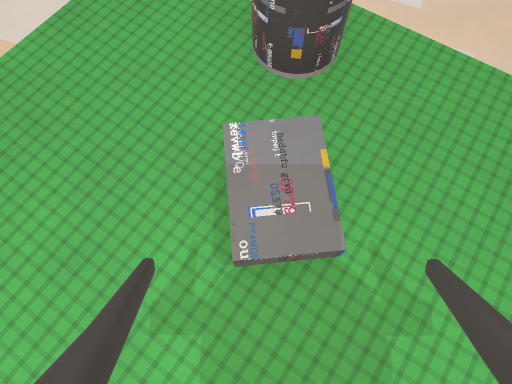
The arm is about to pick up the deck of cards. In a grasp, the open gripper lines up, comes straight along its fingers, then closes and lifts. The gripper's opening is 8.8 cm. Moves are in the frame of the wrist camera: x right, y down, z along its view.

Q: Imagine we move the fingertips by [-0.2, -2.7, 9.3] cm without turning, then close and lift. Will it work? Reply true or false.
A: true

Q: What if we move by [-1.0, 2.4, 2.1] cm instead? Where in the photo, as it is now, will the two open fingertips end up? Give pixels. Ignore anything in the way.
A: [143, 316] and [371, 317]
